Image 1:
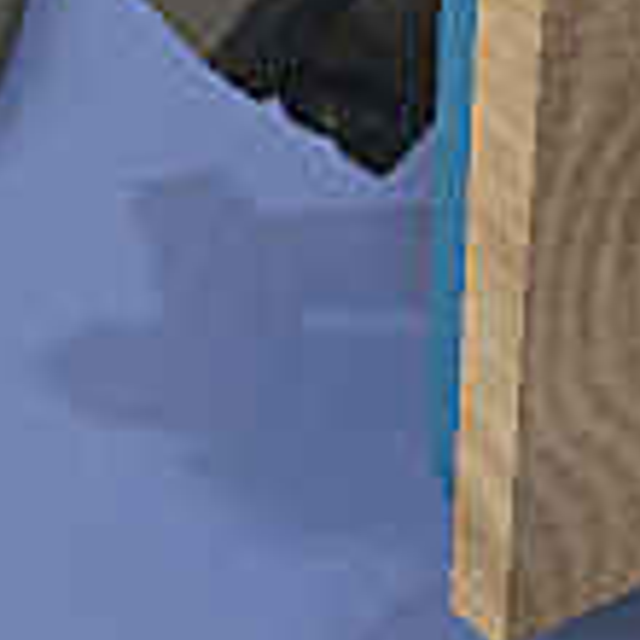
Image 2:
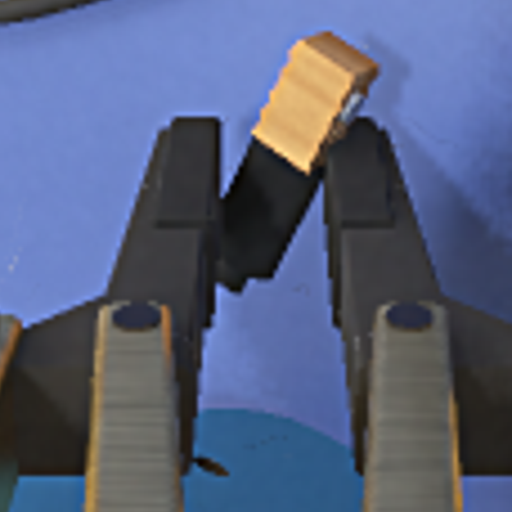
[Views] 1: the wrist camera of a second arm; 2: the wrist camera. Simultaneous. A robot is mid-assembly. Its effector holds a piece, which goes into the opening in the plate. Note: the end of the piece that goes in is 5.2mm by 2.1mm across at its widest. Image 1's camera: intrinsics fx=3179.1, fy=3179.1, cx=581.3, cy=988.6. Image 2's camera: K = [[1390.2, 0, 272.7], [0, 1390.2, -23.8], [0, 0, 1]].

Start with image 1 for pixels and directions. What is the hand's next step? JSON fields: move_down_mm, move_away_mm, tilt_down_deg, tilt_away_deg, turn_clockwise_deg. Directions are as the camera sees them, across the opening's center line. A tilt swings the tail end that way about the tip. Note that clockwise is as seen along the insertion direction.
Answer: {"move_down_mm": -0.9, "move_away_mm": 1.4, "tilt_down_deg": 15, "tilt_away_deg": -15, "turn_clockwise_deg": 16}

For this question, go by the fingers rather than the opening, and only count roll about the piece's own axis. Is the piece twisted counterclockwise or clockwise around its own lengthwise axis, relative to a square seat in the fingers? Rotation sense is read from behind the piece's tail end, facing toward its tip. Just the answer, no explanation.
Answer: clockwise

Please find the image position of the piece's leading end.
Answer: (358, 134)

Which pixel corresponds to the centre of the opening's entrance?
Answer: (570, 282)

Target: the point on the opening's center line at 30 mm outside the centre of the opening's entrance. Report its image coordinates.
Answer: (338, 104)

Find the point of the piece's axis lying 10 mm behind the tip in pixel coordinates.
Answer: (326, 69)

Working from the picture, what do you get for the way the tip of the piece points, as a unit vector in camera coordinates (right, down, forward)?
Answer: [0.31, 0.71, -0.64]

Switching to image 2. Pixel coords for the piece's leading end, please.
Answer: (225, 283)

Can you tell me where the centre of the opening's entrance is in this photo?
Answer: (210, 466)

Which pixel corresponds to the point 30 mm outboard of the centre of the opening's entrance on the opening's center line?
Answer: (241, 251)

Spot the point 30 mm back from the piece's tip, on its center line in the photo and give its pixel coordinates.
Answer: (317, 98)

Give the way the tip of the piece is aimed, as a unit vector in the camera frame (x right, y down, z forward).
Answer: [-0.40, 0.85, 0.35]

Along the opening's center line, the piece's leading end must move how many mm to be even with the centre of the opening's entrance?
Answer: 25.1 mm

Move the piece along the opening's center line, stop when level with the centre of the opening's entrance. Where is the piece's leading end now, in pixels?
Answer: (200, 461)

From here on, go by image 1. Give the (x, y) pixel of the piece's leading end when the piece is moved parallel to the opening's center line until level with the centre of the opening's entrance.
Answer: (553, 285)
